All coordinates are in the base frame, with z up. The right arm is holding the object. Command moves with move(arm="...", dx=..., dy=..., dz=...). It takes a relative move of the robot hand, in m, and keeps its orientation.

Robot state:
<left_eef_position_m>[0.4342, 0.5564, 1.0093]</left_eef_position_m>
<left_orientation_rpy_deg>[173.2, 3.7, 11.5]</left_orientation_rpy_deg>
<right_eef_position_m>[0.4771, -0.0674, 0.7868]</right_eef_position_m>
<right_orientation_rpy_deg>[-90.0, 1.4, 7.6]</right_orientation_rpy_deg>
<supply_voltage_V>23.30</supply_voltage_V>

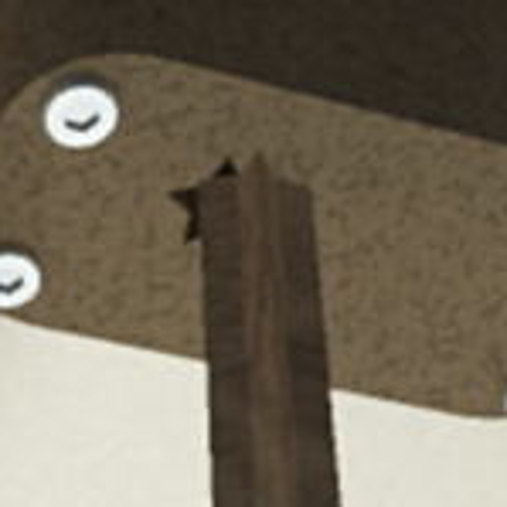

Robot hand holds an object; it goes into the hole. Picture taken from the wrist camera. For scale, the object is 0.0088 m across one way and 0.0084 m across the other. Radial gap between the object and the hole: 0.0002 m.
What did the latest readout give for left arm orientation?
[173.2, 3.7, 11.5]
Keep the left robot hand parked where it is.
move(arm="left", dx=0.0000, dy=0.0000, dz=0.0000)
